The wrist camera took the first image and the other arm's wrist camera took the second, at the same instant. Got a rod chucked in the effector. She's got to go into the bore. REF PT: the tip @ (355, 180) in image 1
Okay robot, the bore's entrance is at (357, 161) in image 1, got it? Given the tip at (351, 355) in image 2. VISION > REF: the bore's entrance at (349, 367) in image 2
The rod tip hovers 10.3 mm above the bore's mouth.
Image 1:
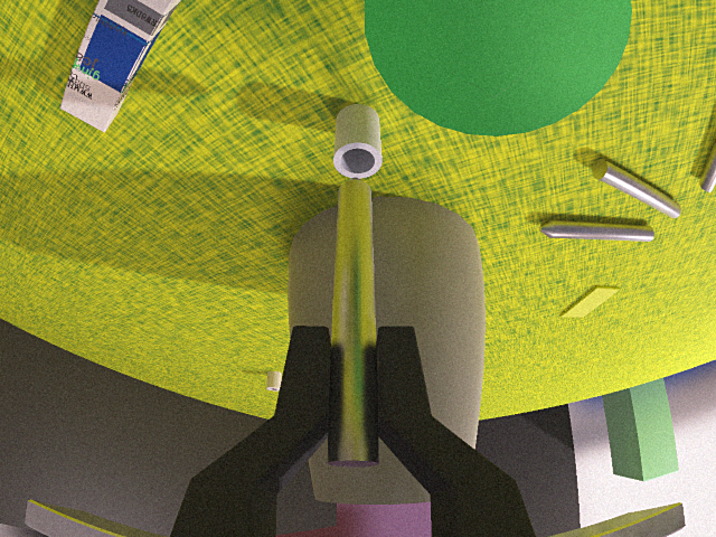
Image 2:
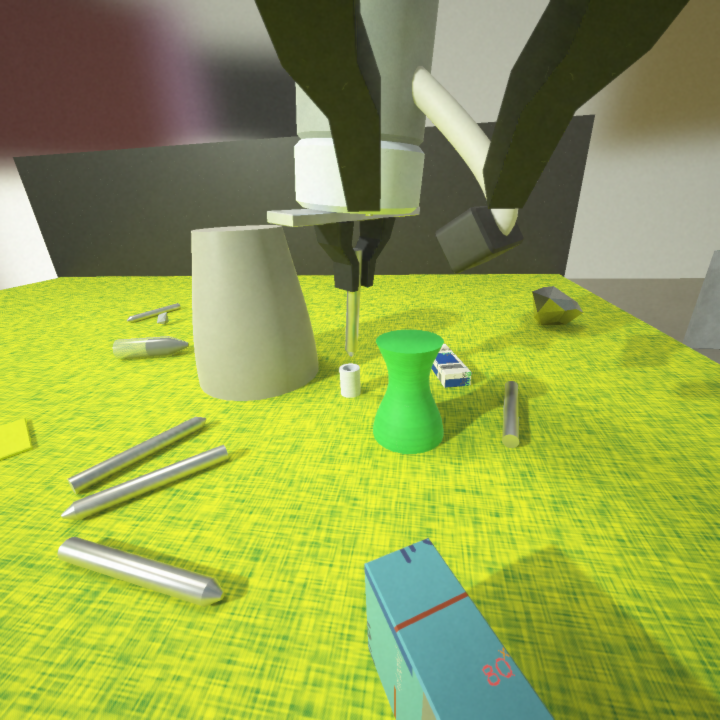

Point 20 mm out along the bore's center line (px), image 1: (357, 206)
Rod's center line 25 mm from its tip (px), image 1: (354, 240)
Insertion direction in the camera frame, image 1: [0.00, -0.85, 0.52]
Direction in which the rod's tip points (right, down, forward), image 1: [0.00, -0.79, 0.61]
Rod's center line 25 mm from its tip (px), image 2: (352, 325)
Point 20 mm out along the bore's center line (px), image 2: (348, 344)
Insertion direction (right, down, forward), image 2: [0.04, 0.91, 0.40]
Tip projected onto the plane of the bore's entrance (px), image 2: (351, 367)
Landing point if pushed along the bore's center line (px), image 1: (355, 158)
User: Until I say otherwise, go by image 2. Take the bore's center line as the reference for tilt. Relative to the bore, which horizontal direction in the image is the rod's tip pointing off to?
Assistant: Left
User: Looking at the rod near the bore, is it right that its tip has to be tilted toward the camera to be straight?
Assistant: Yes
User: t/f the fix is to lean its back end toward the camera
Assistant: false
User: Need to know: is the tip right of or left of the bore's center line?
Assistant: Right
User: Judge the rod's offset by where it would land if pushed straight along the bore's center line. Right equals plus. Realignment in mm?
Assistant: -1.6 mm
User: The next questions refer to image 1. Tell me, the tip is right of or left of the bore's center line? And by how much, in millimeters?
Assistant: Left, 0.9 mm
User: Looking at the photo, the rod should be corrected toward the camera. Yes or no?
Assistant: No
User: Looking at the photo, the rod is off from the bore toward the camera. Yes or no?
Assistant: Yes
